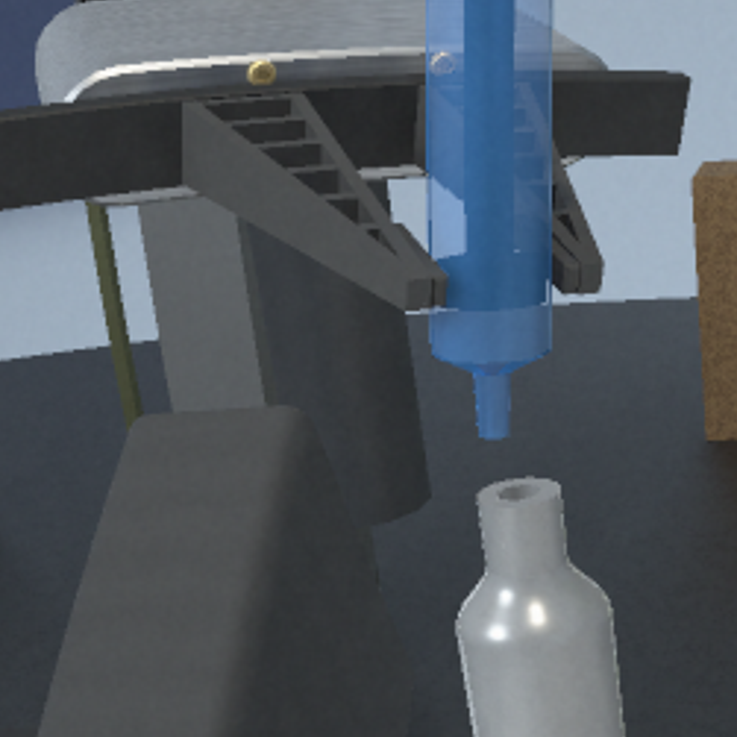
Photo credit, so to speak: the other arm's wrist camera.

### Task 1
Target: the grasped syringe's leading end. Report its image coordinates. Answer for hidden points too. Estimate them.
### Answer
(494, 434)
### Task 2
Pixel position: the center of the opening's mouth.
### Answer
(518, 492)
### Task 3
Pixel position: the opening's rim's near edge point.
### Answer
(519, 499)
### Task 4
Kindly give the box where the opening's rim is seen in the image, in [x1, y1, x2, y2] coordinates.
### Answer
[497, 484, 539, 500]
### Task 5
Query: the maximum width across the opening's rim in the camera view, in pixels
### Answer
43 px
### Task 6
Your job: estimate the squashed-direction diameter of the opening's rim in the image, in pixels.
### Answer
14 px
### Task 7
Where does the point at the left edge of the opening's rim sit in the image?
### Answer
(497, 495)
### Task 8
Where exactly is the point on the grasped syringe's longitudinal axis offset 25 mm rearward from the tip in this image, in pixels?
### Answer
(490, 261)
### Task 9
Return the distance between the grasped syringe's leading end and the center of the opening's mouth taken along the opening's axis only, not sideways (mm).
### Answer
6 mm
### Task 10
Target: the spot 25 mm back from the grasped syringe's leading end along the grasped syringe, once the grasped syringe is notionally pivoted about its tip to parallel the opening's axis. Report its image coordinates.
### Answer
(475, 263)
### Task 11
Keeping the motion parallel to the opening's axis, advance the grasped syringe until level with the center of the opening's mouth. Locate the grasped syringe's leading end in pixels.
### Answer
(498, 473)
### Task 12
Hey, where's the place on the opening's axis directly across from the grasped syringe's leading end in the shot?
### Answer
(513, 451)
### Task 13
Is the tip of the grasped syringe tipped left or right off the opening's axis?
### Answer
Left
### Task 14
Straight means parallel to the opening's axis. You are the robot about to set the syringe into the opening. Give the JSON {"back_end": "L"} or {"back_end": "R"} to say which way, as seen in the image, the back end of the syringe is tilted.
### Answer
{"back_end": "R"}
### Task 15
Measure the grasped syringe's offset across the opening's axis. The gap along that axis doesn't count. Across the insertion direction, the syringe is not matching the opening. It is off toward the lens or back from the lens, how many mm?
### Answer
Back from the lens, 9 mm.
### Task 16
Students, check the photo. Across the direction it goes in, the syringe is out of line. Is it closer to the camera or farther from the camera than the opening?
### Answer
Farther
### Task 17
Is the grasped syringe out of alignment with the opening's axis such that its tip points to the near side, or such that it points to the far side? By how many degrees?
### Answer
Near side, 2 degrees
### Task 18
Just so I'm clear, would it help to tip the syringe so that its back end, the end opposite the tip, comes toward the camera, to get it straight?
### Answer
Yes
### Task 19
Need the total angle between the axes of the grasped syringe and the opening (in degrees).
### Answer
5 degrees
